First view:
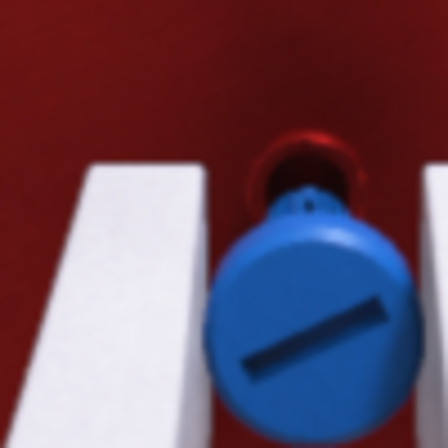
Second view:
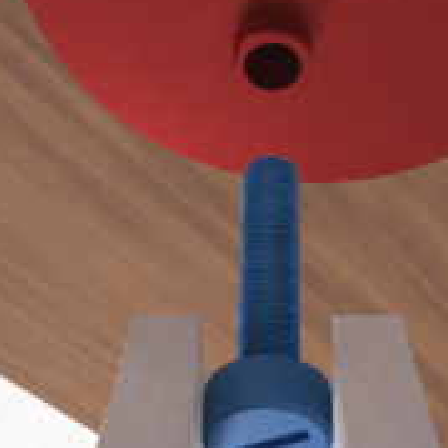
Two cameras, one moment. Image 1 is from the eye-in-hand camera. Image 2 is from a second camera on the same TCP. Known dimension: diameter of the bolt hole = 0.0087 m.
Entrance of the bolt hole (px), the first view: (306, 195)
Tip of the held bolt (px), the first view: (308, 233)
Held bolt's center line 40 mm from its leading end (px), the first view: (313, 324)
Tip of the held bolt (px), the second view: (270, 176)
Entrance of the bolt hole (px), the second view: (272, 66)
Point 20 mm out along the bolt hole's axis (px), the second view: (272, 156)
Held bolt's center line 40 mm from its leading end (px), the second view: (267, 408)
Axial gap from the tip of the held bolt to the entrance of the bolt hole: 24.0 mm
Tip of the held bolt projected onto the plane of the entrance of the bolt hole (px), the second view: (270, 67)
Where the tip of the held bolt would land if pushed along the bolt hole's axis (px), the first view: (309, 194)
